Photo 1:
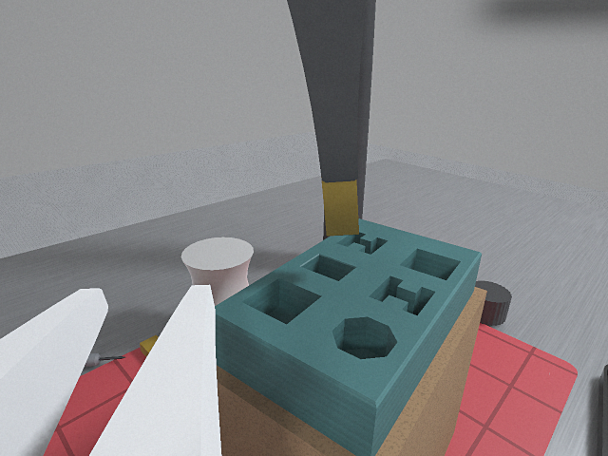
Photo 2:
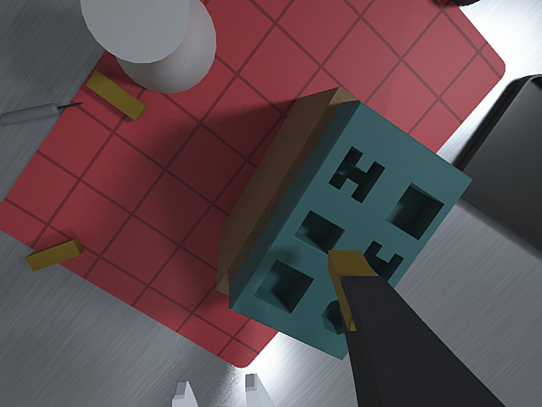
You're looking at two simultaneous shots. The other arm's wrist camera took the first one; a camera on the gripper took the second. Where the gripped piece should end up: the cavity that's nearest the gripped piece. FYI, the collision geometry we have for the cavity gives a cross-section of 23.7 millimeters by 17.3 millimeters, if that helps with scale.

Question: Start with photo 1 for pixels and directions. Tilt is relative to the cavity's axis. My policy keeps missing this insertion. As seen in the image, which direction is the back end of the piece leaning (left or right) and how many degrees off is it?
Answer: Left, 7 degrees

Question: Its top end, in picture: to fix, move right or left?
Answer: right

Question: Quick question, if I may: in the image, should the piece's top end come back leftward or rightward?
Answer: It should come back 7° rightward.

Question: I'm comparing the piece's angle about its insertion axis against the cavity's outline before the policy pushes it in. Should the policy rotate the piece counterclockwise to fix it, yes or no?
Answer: No.

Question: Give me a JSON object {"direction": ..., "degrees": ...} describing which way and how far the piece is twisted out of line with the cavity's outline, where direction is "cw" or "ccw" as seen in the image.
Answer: {"direction": "ccw", "degrees": 31}

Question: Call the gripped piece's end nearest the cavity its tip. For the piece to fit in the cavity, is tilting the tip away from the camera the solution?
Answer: No

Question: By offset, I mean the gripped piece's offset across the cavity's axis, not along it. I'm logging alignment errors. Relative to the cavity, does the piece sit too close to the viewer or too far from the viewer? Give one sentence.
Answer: It sits too close to the viewer.

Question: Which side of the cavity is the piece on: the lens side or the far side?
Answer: the lens side

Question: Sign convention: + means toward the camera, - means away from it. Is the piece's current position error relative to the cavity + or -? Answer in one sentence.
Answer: The error is +.

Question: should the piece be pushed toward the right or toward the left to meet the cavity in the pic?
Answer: toward the left
